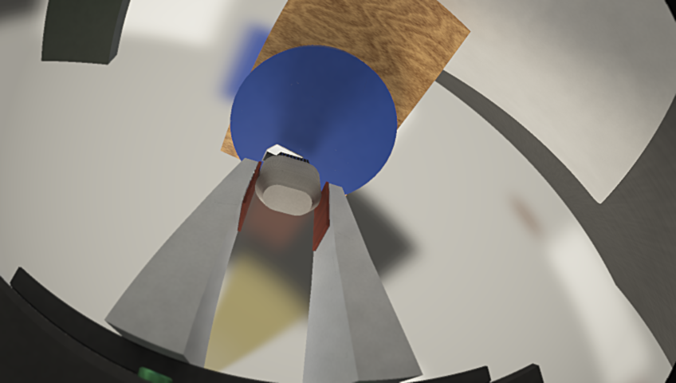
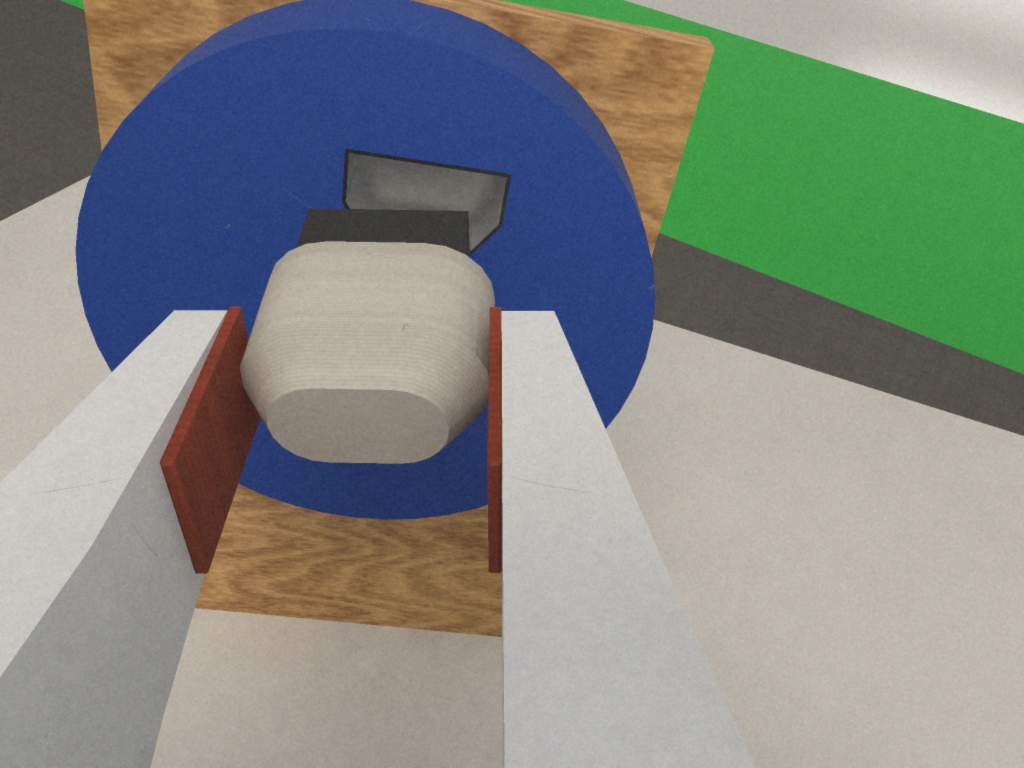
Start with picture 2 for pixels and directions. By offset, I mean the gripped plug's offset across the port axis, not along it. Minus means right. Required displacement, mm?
-3.1 mm
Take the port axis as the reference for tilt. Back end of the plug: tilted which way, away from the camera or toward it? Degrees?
Away from the camera, 8°
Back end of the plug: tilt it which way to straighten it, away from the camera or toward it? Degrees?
Toward the camera, 8°
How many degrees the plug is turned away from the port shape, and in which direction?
9° counterclockwise
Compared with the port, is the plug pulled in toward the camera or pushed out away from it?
Pushed out
